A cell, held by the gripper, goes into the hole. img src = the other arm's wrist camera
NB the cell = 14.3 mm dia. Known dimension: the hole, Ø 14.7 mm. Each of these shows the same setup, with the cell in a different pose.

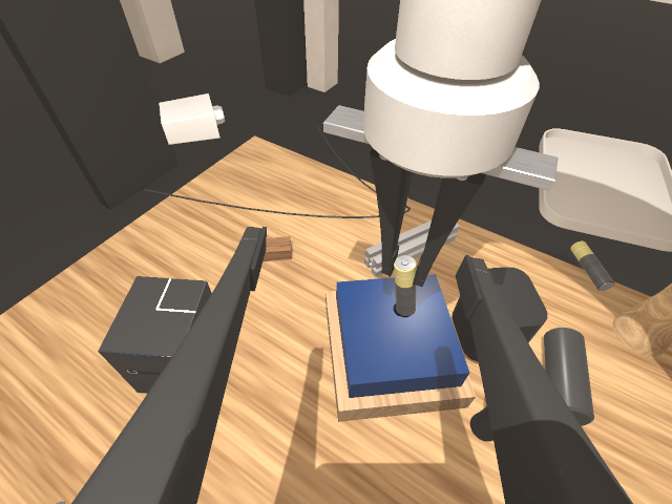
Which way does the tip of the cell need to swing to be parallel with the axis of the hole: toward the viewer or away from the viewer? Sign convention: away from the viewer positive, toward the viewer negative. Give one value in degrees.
0

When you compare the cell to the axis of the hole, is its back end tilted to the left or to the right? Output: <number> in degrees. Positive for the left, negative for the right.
9

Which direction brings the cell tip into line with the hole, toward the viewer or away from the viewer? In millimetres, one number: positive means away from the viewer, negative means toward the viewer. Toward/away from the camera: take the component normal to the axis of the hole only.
0.1

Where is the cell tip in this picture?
(406, 308)

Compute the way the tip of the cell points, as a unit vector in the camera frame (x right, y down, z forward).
[0.14, 0.69, 0.71]

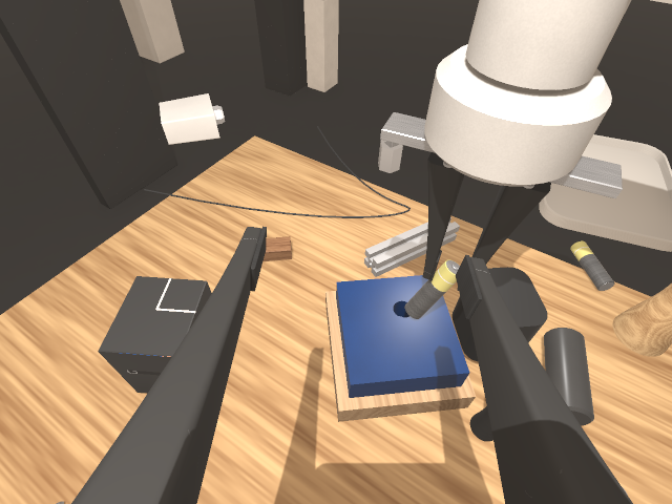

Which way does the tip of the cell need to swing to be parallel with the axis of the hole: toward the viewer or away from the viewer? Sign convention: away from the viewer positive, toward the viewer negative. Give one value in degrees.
14

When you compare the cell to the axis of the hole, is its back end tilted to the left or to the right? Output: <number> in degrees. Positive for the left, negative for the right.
-21

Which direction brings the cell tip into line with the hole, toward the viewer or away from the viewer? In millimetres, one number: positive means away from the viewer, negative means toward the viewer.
1.0

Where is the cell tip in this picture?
(413, 311)

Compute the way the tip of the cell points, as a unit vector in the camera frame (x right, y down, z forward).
[-0.42, 0.66, 0.62]

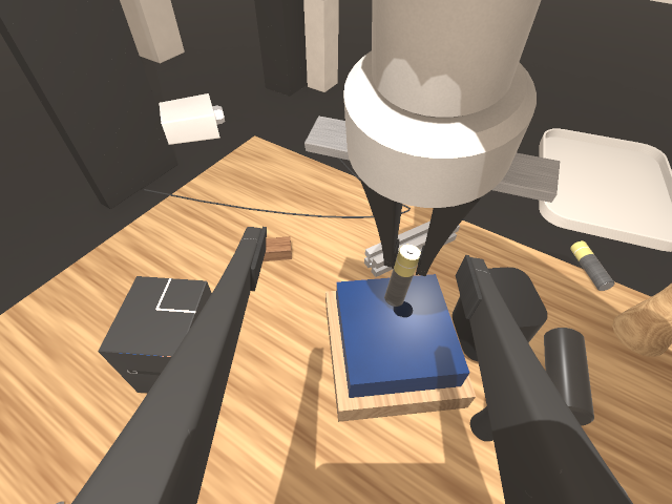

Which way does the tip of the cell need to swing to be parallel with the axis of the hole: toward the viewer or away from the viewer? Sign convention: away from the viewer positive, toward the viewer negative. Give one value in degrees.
4

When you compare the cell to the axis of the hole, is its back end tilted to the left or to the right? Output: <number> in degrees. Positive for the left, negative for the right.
-4

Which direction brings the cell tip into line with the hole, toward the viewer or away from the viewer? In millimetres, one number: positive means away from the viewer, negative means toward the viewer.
-1.5

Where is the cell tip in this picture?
(394, 298)

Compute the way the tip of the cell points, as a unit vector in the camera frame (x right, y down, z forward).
[-0.10, 0.69, 0.72]

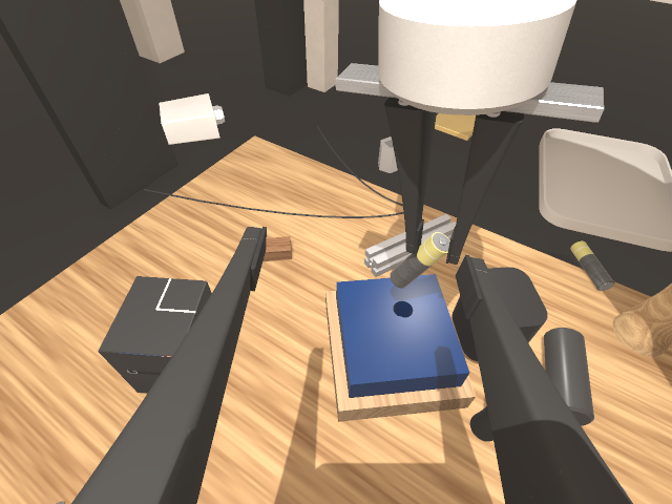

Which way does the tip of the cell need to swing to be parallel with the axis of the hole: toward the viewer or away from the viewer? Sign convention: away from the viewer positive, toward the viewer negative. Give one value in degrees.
-2

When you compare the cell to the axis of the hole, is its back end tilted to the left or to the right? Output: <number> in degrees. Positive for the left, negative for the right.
-24

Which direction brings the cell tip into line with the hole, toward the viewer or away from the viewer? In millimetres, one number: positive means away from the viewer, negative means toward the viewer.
-2.5

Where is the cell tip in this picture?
(398, 278)

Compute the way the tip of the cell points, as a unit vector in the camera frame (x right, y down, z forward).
[-0.39, 0.49, 0.78]

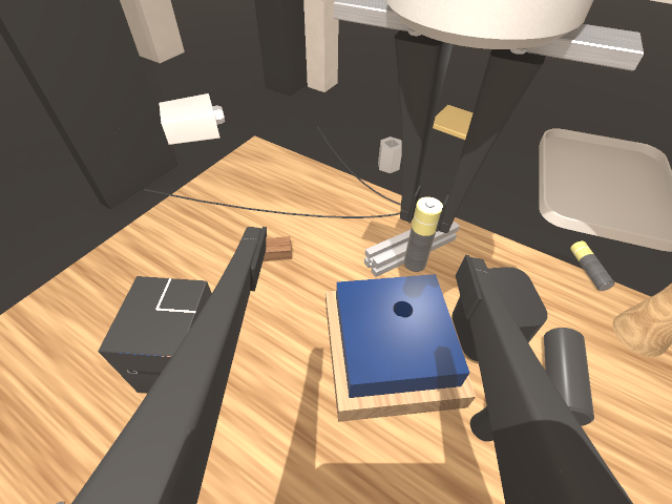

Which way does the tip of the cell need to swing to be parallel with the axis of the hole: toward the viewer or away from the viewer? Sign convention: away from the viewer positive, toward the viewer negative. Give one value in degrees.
0

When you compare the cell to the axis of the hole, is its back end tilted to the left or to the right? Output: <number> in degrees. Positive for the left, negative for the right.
0

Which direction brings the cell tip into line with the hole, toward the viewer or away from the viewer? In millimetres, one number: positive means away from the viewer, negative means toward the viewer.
0.0

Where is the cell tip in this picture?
(414, 263)

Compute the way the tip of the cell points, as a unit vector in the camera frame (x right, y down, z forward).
[-0.01, 0.66, 0.75]

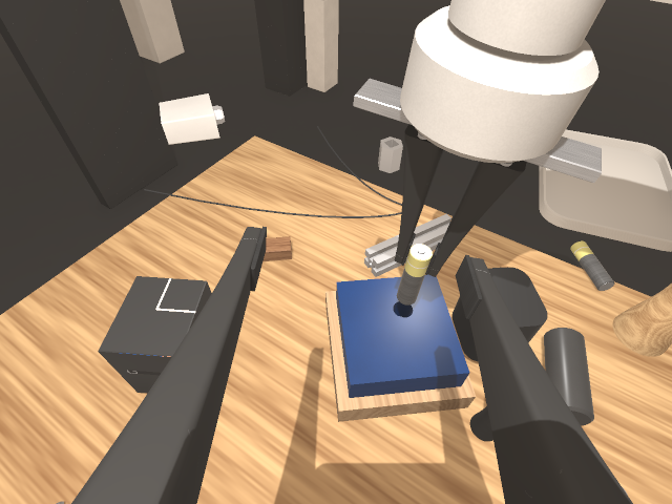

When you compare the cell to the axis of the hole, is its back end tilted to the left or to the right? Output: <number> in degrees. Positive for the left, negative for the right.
-2

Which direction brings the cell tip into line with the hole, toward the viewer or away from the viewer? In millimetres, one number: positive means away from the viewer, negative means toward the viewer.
-1.7

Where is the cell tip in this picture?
(406, 297)

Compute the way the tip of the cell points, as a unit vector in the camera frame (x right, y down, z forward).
[-0.05, 0.65, 0.76]

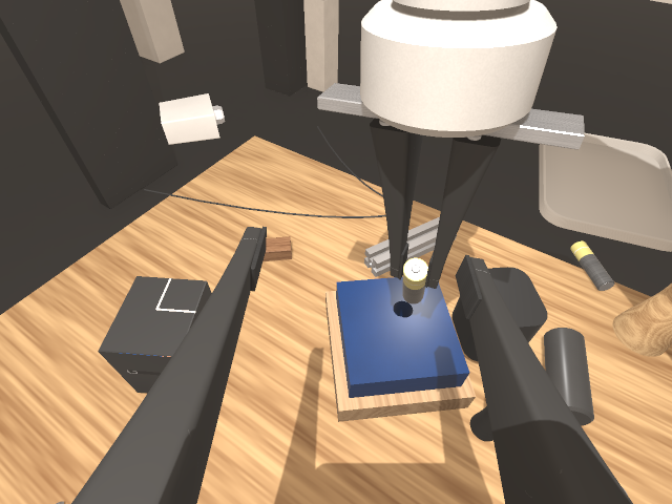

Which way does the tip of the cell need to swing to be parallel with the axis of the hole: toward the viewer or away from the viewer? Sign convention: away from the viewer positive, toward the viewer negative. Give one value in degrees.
-20

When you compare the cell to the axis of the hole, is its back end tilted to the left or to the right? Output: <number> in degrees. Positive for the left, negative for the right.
3

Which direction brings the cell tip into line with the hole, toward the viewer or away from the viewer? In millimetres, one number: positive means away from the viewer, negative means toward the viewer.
2.6

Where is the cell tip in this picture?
(413, 294)

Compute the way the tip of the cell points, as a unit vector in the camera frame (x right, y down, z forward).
[0.15, 0.38, 0.91]

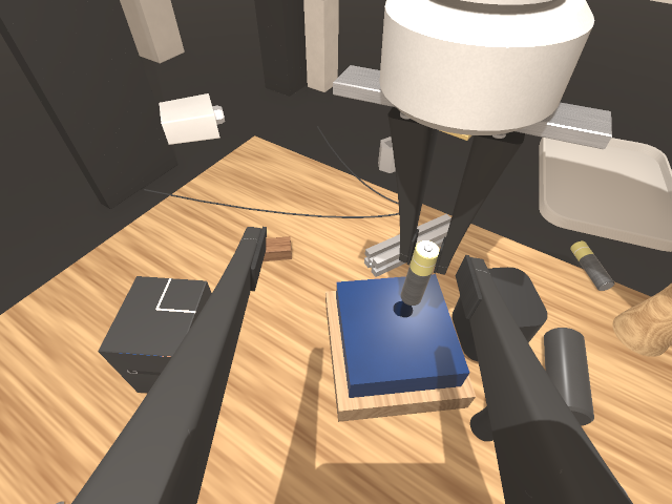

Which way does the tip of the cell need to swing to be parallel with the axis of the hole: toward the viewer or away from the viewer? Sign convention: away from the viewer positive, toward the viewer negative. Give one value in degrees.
0

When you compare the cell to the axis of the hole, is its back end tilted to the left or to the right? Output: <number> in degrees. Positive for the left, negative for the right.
-2

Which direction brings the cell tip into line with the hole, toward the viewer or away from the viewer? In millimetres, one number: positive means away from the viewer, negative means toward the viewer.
7.3

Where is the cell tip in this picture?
(410, 297)

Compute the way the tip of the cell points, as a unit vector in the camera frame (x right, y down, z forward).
[-0.05, 0.64, 0.76]
